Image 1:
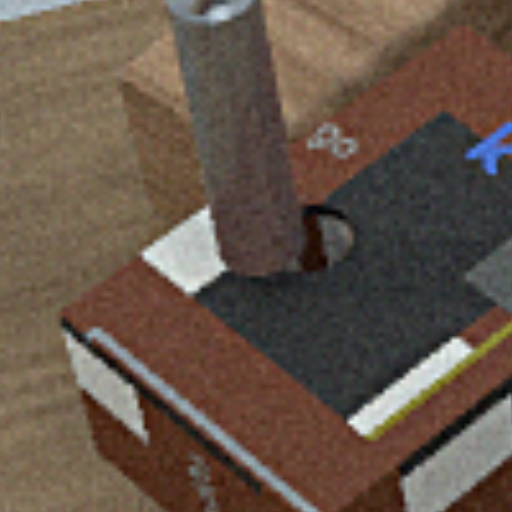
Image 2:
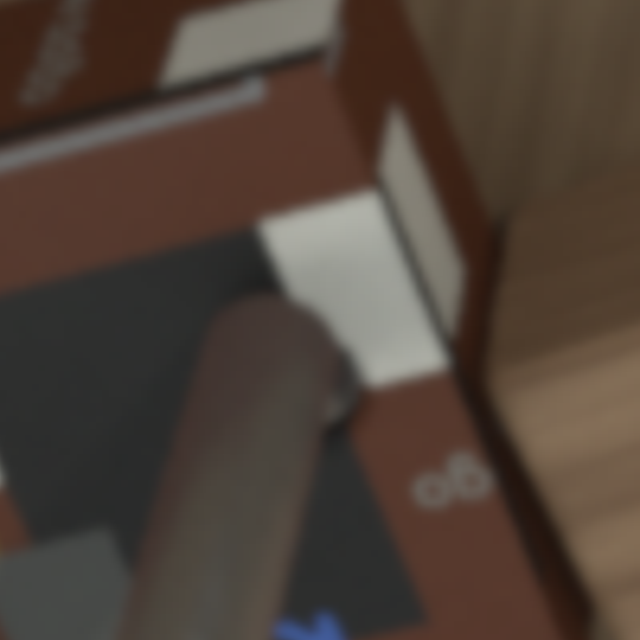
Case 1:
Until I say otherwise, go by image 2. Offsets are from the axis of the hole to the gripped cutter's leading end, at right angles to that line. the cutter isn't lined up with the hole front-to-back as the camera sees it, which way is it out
forward, toward the camera
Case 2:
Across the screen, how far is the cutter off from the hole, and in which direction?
2.0 mm to the left
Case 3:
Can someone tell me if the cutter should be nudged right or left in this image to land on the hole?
It should be nudged right.
